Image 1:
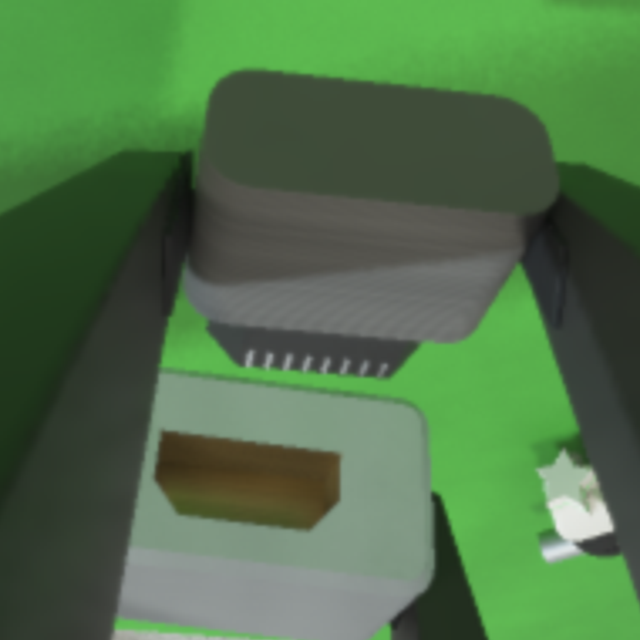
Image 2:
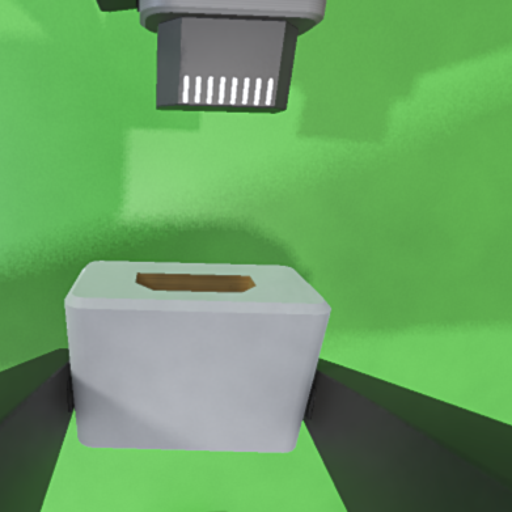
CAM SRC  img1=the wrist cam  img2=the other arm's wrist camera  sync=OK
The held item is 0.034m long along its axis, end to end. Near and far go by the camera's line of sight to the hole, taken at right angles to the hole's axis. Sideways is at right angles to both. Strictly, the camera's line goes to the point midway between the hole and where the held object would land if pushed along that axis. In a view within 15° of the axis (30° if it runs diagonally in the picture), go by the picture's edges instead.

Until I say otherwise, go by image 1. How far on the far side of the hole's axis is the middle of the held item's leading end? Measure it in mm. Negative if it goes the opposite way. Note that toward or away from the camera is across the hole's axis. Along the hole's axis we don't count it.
7

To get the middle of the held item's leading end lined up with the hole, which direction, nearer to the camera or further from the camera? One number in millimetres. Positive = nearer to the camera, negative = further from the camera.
7
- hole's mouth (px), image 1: [247, 481]
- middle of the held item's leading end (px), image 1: [312, 333]
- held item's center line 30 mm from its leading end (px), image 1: [371, 169]
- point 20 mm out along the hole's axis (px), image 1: [268, 424]
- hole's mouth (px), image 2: [195, 282]
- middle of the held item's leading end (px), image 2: [221, 109]
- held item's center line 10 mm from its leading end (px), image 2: [226, 40]
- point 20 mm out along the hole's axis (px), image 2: [203, 173]
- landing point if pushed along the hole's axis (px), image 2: [206, 272]
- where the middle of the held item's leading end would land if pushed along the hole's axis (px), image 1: [274, 432]

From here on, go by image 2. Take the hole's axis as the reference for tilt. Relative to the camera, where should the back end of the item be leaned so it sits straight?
Toward the camera
